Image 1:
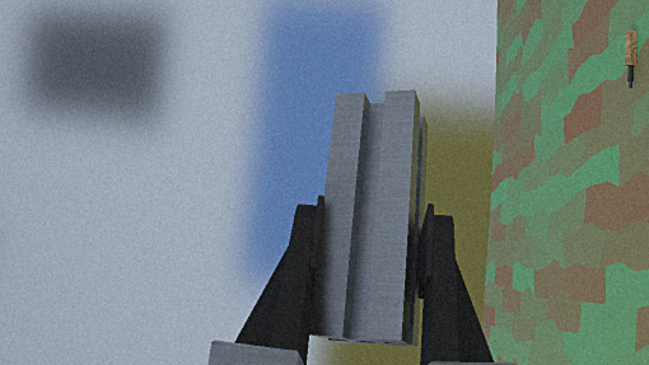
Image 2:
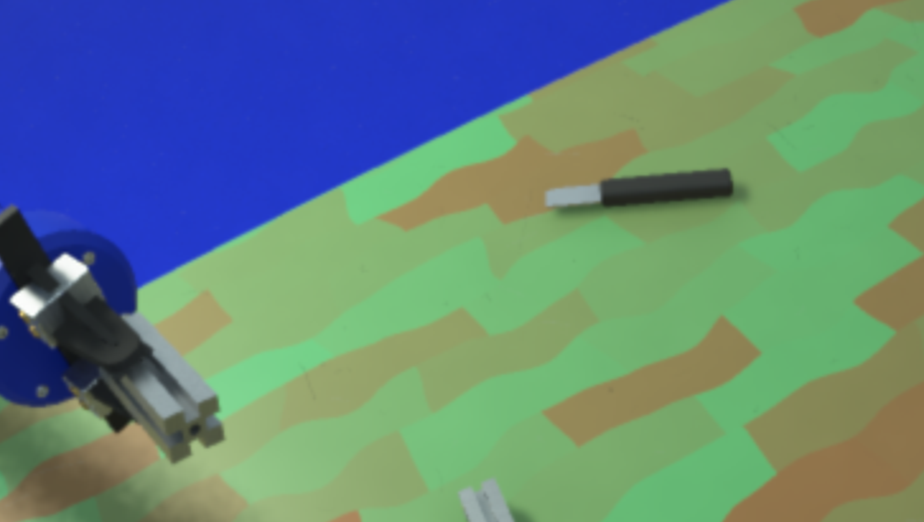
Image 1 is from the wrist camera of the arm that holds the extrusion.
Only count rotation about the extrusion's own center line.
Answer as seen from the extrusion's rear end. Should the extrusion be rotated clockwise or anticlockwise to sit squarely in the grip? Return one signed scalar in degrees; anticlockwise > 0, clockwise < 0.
-15.1
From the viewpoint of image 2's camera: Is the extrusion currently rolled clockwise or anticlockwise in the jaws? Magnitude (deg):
Clockwise, 15.1°
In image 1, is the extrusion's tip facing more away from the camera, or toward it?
Away
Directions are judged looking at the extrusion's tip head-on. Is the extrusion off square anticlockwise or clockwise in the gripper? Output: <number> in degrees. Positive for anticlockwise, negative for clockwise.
-15.1
